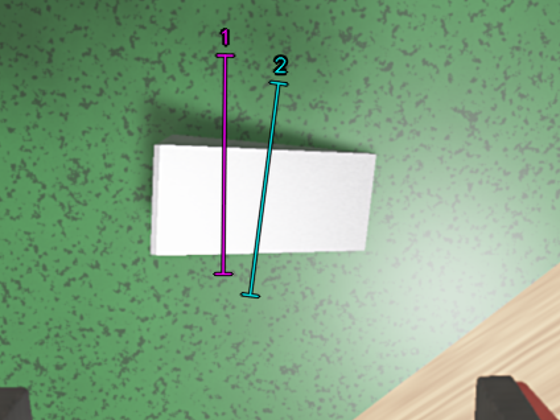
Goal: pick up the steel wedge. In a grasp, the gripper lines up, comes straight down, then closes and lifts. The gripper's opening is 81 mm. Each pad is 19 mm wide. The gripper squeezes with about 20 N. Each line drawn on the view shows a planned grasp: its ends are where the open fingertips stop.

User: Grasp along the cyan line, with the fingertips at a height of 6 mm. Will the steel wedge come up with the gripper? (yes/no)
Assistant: yes
